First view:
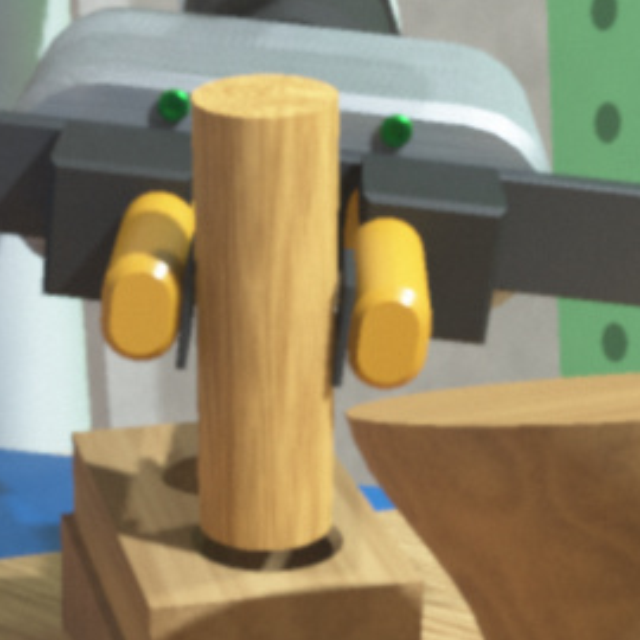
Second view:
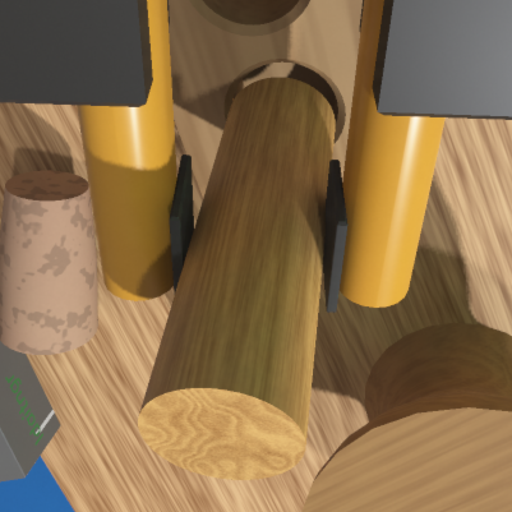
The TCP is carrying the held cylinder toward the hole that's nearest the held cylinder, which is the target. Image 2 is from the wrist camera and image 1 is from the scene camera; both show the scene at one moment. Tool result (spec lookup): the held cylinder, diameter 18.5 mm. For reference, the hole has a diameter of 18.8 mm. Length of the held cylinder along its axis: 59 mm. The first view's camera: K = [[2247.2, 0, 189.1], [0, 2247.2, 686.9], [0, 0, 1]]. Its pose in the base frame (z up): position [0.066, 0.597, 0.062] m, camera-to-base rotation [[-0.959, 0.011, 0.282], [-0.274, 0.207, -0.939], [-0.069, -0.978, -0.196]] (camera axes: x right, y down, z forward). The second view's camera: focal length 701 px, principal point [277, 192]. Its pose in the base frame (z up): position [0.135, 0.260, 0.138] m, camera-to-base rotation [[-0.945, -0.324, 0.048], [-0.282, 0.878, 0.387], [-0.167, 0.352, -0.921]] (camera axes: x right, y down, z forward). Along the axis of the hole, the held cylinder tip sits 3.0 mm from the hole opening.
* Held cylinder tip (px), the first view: [265, 519]
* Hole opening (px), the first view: [266, 539]
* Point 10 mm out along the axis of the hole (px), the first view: [267, 473]
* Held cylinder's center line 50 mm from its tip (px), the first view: [265, 168]
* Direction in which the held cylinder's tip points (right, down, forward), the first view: [0.02, 0.86, 0.52]
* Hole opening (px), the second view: [284, 114]
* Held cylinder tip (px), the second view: [281, 123]
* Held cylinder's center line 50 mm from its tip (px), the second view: [235, 365]
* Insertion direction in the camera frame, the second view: [0.10, -0.61, 0.78]
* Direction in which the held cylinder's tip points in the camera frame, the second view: [0.12, -0.65, 0.75]
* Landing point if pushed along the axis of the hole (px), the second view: [283, 114]
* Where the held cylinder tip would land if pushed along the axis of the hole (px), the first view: [265, 539]

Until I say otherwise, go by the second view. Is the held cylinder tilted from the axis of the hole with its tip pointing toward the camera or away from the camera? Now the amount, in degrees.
Toward, 3°

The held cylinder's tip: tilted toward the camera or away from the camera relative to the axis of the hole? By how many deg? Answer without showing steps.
Toward, 3°

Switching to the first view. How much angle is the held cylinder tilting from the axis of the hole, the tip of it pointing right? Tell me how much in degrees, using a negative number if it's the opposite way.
1
